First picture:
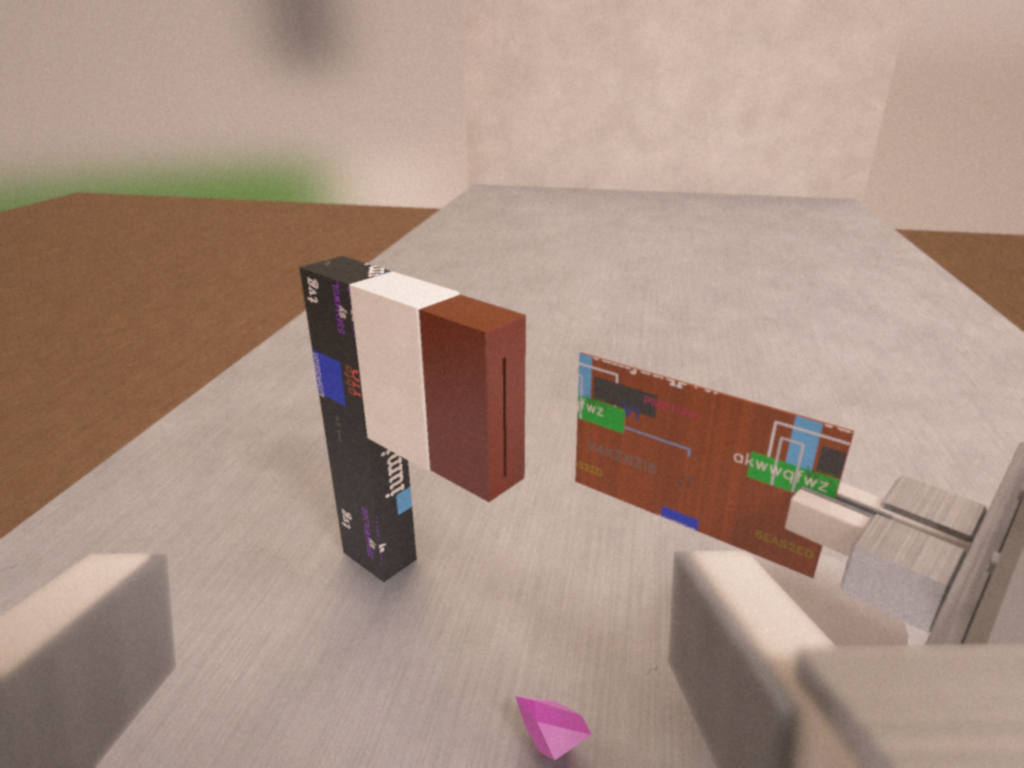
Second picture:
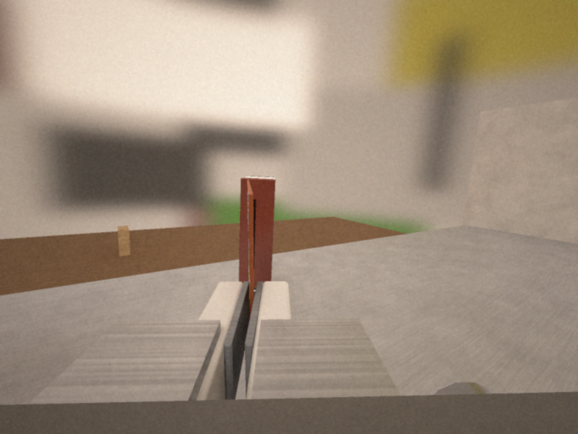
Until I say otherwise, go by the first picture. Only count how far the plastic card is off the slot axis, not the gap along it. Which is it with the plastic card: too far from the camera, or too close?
Too close to the camera, 9.2 mm.
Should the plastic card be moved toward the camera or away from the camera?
away from the camera
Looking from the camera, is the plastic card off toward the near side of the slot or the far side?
Near side
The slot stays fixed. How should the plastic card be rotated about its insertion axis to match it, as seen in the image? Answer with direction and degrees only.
clockwise 2 degrees
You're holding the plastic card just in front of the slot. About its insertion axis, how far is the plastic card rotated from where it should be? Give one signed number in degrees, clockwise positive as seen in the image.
-2°
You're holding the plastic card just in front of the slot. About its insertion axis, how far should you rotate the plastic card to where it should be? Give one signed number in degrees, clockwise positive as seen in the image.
+2°
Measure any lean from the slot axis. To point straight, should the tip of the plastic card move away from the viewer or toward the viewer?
away
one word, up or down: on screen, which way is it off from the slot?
up
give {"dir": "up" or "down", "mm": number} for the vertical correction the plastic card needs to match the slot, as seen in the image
{"dir": "down", "mm": 10.7}
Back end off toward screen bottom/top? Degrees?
Toward screen top, 3°
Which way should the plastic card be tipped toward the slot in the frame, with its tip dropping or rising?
rising
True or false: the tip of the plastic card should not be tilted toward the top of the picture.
False
